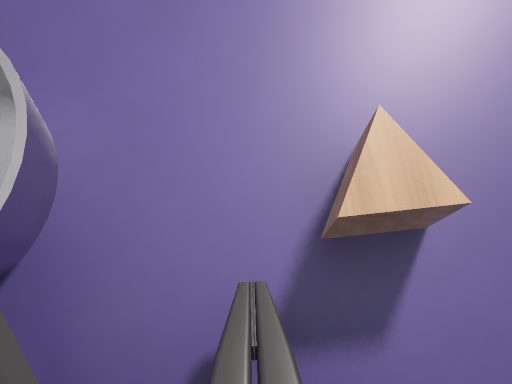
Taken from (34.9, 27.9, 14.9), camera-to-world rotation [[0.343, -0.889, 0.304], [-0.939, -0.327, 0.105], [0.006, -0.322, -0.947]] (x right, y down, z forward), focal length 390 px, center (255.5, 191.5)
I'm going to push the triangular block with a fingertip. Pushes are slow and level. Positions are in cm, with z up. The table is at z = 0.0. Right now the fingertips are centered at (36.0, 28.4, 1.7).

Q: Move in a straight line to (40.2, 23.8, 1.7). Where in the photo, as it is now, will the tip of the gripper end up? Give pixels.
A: (415, 217)

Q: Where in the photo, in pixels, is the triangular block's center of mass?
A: (380, 189)

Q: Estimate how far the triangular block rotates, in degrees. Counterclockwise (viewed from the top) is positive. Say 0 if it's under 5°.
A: 8
